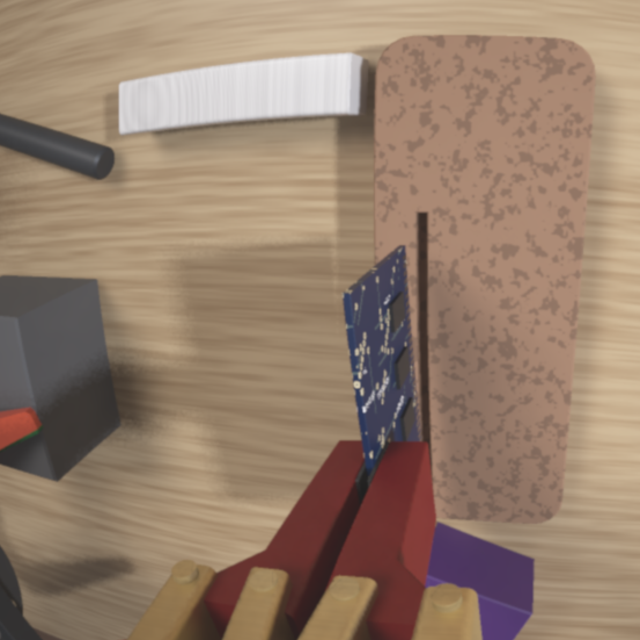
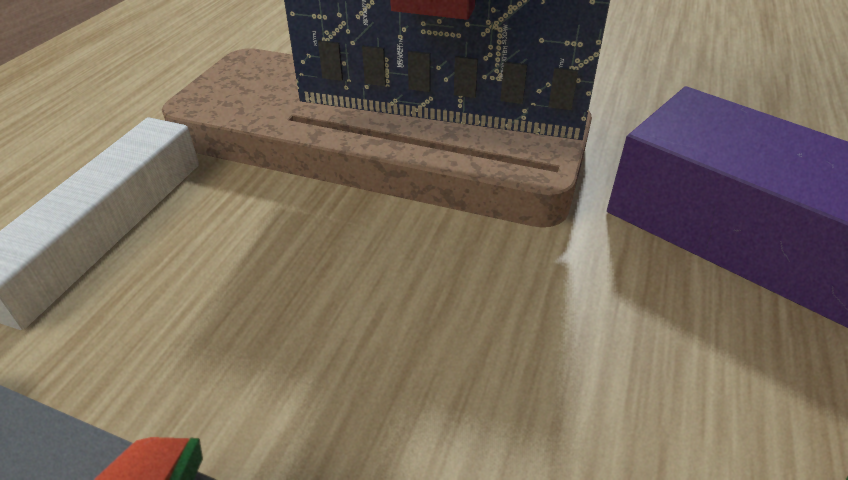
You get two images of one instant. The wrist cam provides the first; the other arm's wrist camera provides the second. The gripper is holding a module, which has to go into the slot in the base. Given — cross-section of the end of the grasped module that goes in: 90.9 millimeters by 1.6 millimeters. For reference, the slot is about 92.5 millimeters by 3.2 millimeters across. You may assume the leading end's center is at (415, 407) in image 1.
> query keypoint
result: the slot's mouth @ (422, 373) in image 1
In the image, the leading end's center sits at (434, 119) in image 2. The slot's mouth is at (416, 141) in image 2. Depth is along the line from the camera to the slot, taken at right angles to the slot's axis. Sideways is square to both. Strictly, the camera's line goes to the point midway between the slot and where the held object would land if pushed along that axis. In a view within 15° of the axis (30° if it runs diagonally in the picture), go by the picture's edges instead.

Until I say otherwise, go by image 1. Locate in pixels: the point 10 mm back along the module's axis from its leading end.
(409, 424)
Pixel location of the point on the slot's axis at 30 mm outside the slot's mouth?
(399, 422)
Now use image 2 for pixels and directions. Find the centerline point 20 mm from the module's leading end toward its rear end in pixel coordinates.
(435, 58)
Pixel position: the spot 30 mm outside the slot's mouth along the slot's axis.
(416, 55)
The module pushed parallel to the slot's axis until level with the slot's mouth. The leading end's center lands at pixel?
(434, 145)
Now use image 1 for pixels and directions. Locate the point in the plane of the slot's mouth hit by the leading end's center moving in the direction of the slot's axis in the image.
(422, 392)
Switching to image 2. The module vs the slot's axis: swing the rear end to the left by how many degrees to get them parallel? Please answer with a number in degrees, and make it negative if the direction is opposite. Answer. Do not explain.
0
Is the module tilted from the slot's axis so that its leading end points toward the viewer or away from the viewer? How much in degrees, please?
1 degree toward
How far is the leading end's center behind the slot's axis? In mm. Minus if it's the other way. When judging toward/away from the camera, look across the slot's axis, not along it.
-2.2
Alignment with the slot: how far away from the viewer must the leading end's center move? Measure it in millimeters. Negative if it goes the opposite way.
2.2
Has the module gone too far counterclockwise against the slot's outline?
Yes
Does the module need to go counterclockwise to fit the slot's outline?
No
